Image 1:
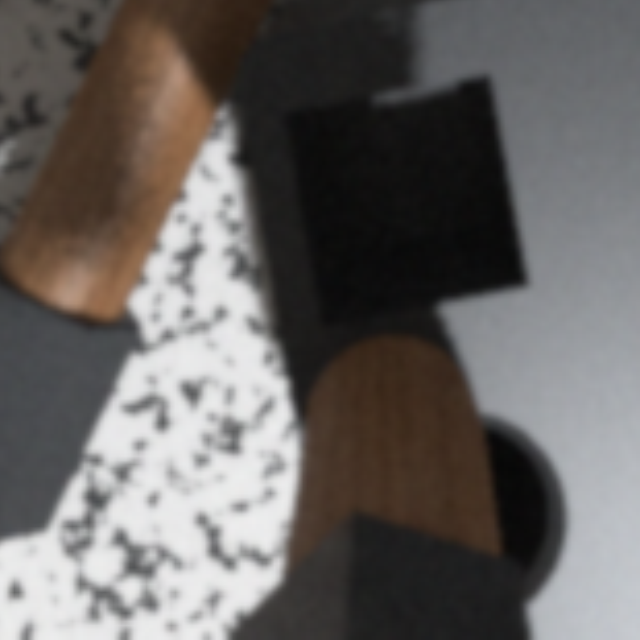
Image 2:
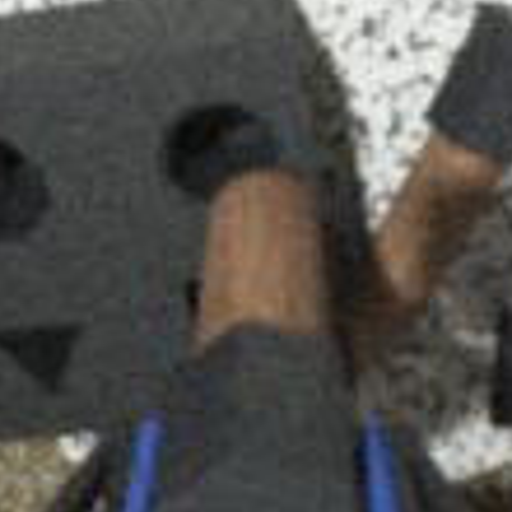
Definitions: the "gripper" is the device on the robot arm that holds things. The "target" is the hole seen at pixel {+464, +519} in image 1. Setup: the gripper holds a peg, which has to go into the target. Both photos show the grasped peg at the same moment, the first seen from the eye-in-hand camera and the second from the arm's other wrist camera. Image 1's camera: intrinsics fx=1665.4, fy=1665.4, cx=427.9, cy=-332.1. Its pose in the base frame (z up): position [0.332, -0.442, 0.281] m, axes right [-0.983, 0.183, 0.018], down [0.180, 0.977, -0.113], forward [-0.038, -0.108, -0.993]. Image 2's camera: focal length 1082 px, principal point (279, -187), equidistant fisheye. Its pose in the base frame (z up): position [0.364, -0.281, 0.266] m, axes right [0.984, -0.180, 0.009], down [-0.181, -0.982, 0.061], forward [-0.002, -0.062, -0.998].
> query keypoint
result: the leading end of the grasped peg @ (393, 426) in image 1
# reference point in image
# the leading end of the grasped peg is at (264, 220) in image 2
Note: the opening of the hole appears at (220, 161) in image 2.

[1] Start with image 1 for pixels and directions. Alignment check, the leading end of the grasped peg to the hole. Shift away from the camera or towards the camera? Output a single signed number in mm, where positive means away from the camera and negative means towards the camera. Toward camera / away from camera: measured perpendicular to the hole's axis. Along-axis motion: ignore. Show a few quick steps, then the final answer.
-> Image 1: leading end at (393, 426), hole at (464, 519)
Image 2: leading end at (264, 220), hole at (220, 161)
Let g be the gap along the axis, d the offset away from image 1's camera, and s the offset to the right in image 1
s ≈ -8.2 mm
In image 1 it looks -11.0 mm out along the axis: 0.35 g + 0.93 d + 0.05 s = -11.0
In image 2 it looks 10.9 mm out along the axis: 0.38 g - 0.91 d + 0.16 s = 10.9
Solving: g = 2.6 mm, d = -12.4 mm
=> +12.4
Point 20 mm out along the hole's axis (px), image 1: (471, 589)
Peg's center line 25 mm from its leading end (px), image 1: (392, 504)
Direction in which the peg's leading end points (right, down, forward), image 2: [-0.01, -0.06, 1.00]
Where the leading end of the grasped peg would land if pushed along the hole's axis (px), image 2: (264, 215)
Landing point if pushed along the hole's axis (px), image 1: (393, 419)
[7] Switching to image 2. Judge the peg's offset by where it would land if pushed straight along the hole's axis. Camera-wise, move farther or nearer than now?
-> Nearer
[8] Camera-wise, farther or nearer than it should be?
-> Farther
